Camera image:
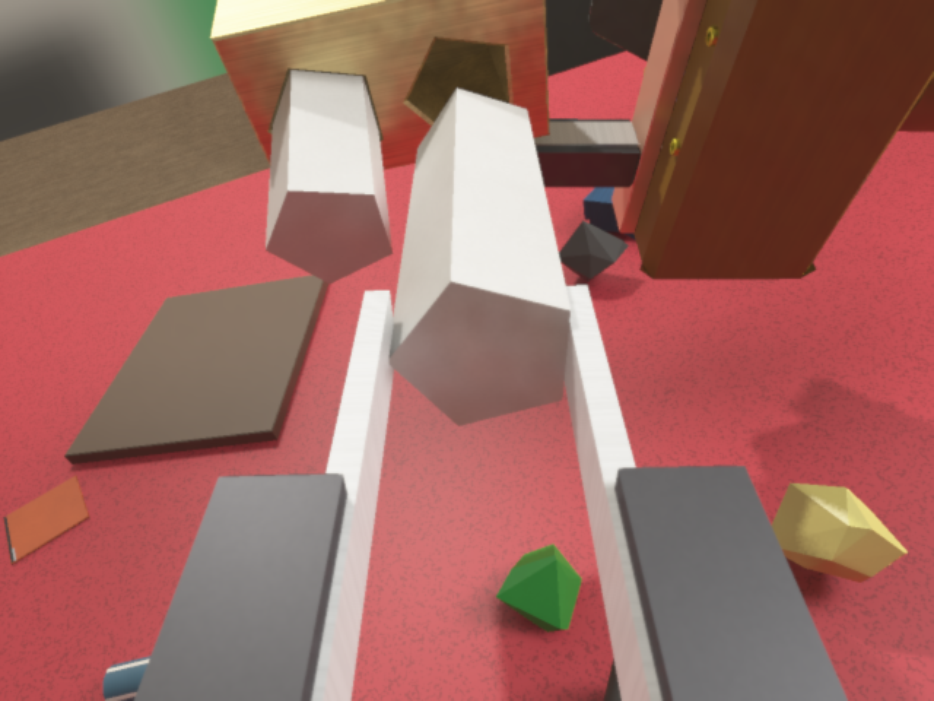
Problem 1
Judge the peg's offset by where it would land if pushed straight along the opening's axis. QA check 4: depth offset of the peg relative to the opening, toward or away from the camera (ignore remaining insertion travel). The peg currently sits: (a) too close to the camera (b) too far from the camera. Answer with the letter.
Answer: b
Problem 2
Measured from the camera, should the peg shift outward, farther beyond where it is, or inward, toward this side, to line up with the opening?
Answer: Inward
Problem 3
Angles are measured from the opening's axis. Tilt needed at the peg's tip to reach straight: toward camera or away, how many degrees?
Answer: Toward, 14°
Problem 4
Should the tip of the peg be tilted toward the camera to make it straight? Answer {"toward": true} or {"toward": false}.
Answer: {"toward": true}
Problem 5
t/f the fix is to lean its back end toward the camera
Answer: false
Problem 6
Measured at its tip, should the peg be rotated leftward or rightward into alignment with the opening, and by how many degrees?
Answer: Leftward, 5°
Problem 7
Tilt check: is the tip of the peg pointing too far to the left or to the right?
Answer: right
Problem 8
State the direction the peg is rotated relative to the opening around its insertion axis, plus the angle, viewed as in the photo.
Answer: clockwise, 7°
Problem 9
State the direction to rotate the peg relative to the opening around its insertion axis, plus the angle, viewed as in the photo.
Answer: counterclockwise, 7°
